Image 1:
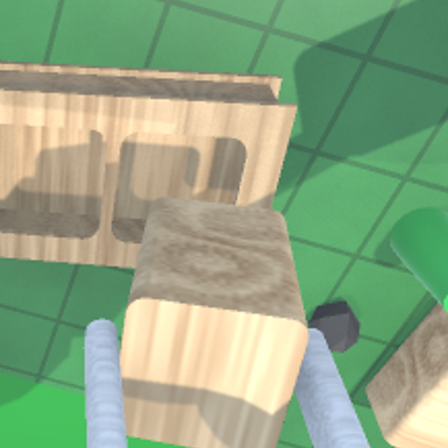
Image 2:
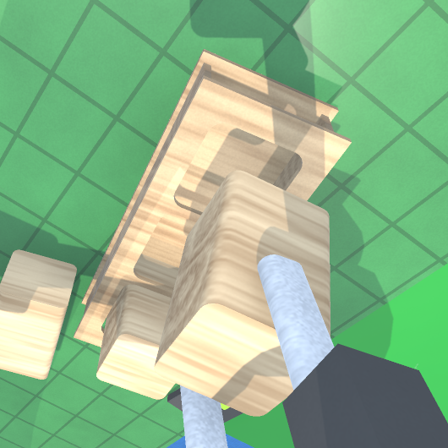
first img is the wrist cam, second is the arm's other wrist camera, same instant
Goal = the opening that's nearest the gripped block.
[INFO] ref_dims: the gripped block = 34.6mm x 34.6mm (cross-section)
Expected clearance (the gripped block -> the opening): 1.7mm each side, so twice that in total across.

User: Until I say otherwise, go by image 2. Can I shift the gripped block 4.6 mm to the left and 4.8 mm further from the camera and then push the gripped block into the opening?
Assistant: Not yet. Swing the gripped block's rear end 8° to the right and 2° nearer to the camera, pivoting on its tip. Then make that move, and guide it straight in.
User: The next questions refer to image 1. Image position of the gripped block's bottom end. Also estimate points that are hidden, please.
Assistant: [206, 263]
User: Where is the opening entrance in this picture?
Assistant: [175, 193]
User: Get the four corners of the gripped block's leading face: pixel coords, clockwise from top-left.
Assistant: [151, 195], [288, 211], [258, 327], [134, 309]
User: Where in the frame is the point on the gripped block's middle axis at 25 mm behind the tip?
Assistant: [205, 306]
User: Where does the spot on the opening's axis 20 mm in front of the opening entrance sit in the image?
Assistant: [179, 222]
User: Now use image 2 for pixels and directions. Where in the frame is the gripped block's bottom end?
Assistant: [253, 229]
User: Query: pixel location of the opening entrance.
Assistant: [235, 181]
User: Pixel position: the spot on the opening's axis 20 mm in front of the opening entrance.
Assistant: [237, 210]
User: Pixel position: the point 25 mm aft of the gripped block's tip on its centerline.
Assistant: [246, 281]
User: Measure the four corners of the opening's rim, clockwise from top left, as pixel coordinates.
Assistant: [215, 118], [308, 158], [253, 236], [169, 202]
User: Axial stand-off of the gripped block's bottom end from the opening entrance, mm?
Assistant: 40.3 mm
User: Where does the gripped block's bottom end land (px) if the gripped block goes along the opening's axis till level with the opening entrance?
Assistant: [246, 168]
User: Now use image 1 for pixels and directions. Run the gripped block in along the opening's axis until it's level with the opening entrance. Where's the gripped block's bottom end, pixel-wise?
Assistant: [196, 197]
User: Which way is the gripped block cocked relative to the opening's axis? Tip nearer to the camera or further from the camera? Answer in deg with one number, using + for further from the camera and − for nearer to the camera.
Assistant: 7
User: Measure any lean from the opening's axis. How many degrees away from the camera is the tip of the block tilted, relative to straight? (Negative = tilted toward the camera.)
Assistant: 7°
